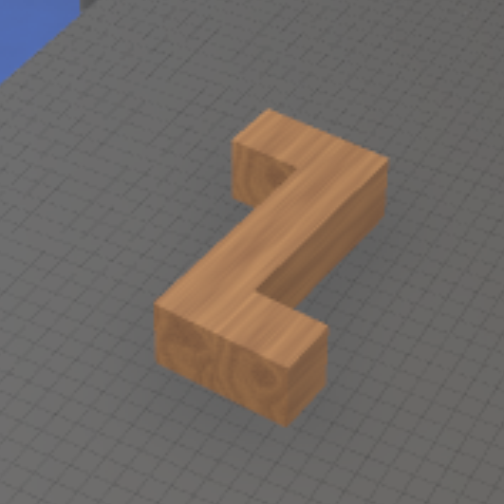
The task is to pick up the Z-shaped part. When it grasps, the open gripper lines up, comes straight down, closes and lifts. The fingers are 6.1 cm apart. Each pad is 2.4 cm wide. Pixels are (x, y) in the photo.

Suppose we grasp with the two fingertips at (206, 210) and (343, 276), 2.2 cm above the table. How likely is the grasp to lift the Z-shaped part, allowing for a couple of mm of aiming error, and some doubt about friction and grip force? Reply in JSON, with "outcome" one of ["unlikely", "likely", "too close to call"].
{"outcome": "likely"}
